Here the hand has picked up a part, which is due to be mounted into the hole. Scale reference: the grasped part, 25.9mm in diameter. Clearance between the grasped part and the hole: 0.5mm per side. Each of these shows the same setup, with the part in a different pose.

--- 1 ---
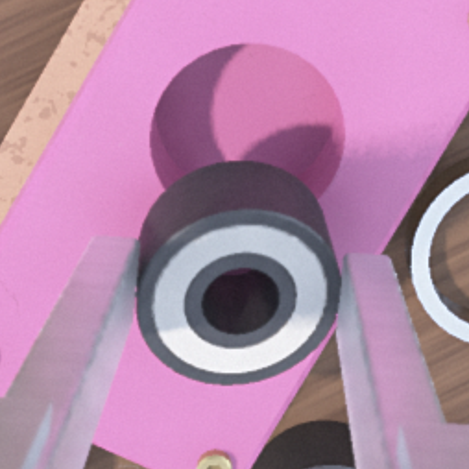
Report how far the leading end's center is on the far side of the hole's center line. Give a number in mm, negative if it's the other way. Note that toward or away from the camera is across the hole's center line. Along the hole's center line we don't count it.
+14.2
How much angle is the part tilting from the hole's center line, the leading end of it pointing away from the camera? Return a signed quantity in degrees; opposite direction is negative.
-8
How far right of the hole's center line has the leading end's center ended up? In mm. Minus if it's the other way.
-2.7
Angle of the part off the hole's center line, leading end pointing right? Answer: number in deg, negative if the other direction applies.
-3

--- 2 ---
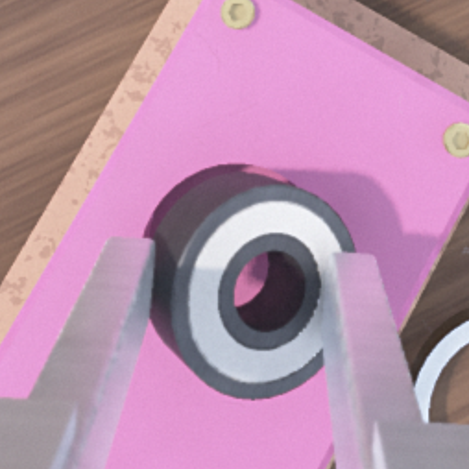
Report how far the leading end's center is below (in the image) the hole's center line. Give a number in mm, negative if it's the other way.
-0.1
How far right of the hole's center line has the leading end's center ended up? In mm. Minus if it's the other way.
+0.4
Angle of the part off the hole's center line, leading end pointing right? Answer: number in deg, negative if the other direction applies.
-24

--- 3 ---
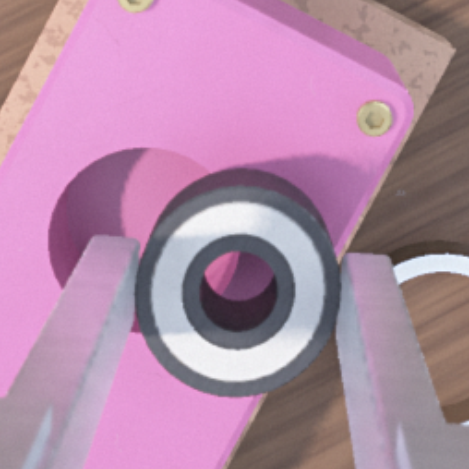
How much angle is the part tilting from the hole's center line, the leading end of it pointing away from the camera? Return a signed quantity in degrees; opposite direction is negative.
+8
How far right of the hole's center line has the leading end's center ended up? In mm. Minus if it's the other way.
+13.6

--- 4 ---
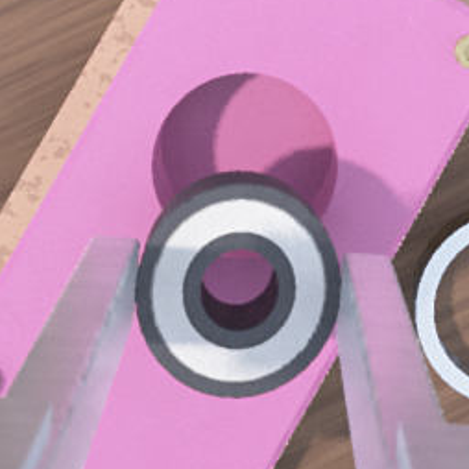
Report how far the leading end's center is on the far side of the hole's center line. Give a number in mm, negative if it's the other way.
+12.3
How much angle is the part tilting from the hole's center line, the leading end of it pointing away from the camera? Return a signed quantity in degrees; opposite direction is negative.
+8
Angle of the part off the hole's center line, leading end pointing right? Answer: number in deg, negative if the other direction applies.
-3

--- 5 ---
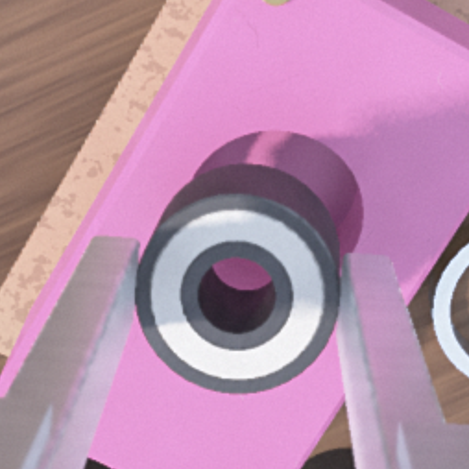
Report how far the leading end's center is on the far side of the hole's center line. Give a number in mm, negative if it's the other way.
+0.5
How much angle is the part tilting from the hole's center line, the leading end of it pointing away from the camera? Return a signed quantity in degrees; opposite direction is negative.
+6
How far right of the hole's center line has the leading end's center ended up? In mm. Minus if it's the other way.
-3.6
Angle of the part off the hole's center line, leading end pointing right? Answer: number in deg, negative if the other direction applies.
+4

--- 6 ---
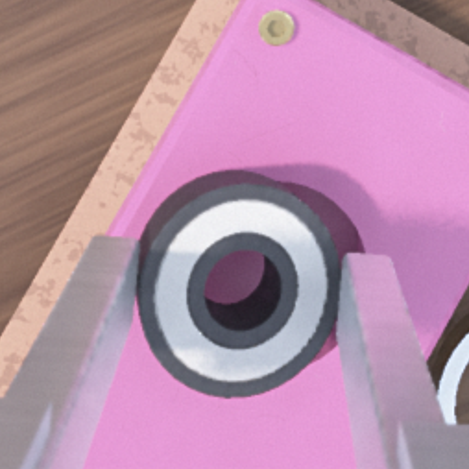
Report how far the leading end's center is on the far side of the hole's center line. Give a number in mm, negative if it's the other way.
-2.9
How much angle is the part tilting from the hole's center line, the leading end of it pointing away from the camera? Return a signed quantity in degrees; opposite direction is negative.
+5
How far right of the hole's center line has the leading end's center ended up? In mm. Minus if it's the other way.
-6.1
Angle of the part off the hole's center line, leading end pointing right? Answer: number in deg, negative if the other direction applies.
-9

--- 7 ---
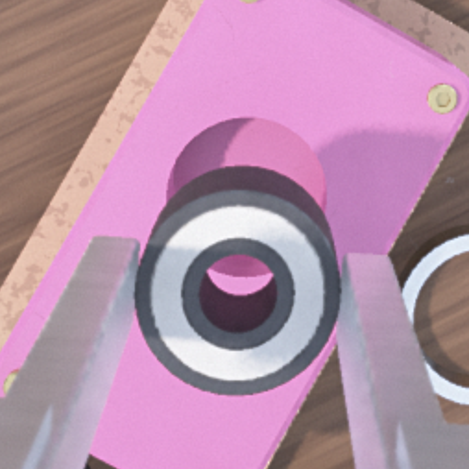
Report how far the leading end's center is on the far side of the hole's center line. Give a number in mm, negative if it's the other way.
0.0
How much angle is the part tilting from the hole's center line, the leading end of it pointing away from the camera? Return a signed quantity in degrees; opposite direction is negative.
0
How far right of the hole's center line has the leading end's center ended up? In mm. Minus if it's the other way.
0.0
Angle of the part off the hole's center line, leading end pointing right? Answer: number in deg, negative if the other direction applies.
0

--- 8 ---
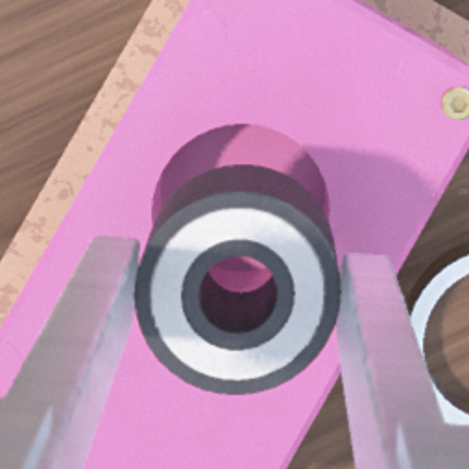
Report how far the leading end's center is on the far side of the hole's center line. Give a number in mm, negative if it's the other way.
+2.1
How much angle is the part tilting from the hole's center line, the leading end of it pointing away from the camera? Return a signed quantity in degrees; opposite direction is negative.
-2
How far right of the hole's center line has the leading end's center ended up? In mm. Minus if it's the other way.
+0.7
